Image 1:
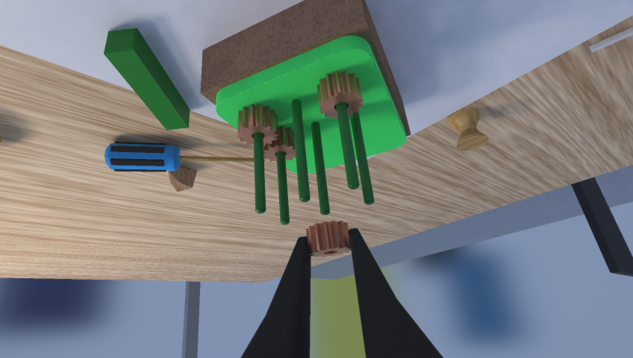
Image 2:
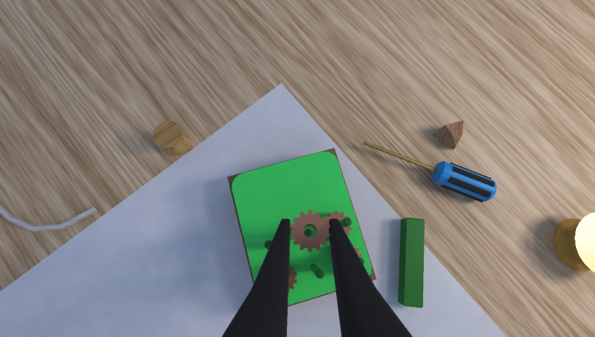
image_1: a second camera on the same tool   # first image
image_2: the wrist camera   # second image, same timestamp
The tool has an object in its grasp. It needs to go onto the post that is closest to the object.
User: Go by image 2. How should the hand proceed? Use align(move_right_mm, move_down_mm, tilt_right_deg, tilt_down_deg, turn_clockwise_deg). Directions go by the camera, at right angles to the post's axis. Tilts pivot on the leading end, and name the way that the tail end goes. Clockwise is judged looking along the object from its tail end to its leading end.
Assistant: align(0.0, 0.3, 1, 2, 0)
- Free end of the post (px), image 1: [325, 214]
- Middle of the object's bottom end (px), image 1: [327, 227]
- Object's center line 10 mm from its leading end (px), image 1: [329, 245]
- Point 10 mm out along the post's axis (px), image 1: [327, 232]
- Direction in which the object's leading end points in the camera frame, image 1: [-0.13, -0.92, 0.38]
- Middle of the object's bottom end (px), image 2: [309, 232]
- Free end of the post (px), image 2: [308, 233]
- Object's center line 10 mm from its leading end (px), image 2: [309, 231]
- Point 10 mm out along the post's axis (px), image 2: [309, 232]
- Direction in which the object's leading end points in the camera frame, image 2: [0.00, 0.25, 0.97]
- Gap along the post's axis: 7.0 mm
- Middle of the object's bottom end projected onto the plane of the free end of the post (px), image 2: [308, 232]
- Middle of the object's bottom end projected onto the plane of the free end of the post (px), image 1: [325, 214]
